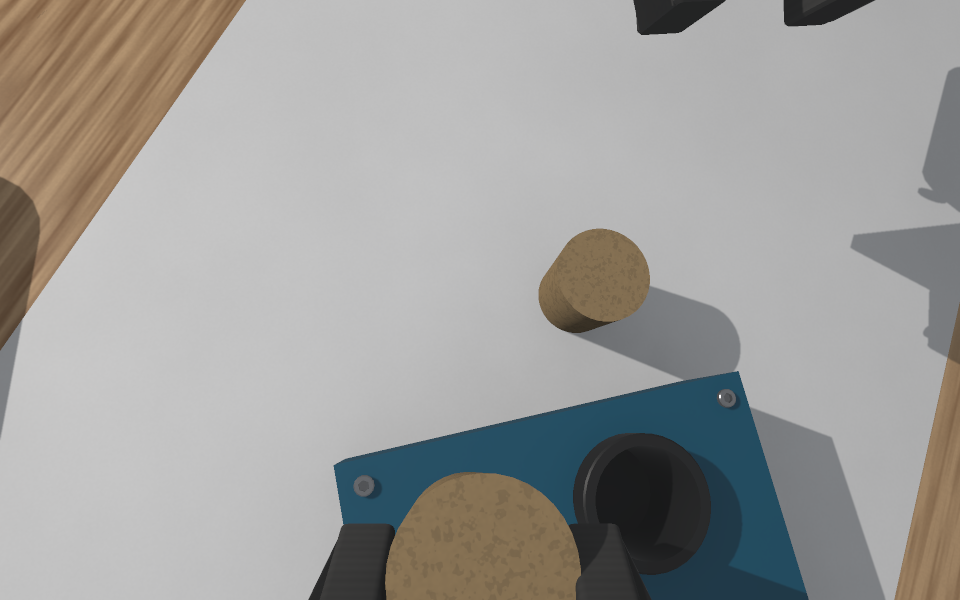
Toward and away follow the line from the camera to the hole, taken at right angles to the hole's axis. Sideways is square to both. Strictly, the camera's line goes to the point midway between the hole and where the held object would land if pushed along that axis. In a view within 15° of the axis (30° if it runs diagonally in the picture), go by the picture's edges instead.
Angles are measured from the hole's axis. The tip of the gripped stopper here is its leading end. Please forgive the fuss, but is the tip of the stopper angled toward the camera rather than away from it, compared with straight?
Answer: No
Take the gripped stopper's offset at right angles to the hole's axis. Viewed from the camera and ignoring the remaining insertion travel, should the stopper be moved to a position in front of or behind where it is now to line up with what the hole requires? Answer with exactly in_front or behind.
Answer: behind
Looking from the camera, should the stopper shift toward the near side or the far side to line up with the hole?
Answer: Far side
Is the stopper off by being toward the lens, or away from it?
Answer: Toward the lens, 35.6 mm.
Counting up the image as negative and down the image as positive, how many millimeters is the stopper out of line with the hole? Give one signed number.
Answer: +20.6 mm
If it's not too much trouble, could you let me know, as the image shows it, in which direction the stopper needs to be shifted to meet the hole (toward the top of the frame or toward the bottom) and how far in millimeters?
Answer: Toward the top of the frame, 20.6 mm
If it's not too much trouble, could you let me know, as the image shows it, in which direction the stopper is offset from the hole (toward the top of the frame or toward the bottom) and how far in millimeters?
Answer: Toward the bottom of the frame, 20.6 mm
